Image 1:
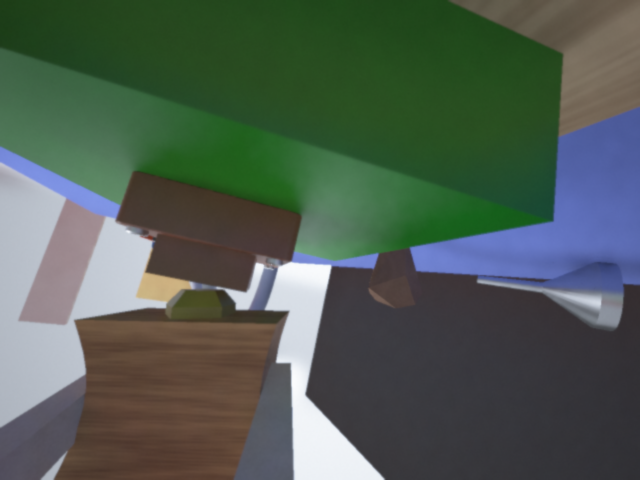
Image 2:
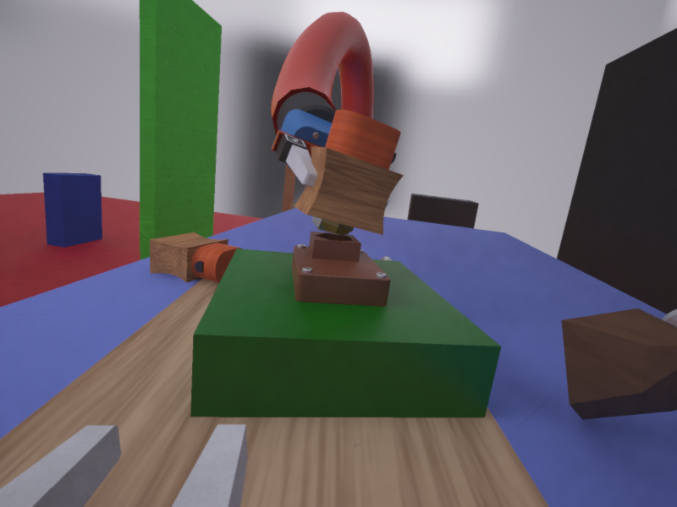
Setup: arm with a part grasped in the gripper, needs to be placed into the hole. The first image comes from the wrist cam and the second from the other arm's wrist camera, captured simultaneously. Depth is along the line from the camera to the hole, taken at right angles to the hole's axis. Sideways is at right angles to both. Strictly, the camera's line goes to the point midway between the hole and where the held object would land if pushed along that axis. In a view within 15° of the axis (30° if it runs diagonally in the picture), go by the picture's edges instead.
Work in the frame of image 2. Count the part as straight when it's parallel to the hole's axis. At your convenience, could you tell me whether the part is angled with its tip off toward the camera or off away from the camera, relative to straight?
Toward
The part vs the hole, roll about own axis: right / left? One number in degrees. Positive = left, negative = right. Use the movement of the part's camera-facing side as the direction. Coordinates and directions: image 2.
-13
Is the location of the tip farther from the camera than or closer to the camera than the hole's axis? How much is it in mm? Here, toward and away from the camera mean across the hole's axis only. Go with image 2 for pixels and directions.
Unclear from this view: somewhere between 7.0 mm closer and 10.0 mm farther. A closer look or another angle would help.
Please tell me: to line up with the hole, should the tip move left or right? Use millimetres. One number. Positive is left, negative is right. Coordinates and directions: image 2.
-0.5
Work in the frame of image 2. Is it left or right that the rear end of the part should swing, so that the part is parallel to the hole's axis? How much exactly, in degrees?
Left, 11°
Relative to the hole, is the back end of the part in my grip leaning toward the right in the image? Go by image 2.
Yes
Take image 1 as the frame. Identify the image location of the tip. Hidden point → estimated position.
(202, 289)
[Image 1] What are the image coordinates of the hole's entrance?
(206, 281)
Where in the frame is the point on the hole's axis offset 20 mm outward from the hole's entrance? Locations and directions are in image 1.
(191, 336)
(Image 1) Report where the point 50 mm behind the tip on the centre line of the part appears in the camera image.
(189, 447)
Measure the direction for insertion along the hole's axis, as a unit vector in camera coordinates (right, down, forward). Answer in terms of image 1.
[0.21, -0.96, 0.17]
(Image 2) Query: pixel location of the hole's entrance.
(334, 237)
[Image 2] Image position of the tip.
(334, 232)
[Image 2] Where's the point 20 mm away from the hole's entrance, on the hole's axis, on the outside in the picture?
(338, 208)
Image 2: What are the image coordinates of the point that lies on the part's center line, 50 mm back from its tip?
(356, 162)
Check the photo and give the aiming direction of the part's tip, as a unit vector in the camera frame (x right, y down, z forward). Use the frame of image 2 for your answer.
[-0.30, 0.94, 0.17]
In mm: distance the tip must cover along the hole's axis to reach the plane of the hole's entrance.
2.4 mm
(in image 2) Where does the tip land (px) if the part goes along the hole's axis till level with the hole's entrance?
(334, 235)
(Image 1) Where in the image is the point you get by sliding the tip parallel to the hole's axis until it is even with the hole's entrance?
(204, 282)
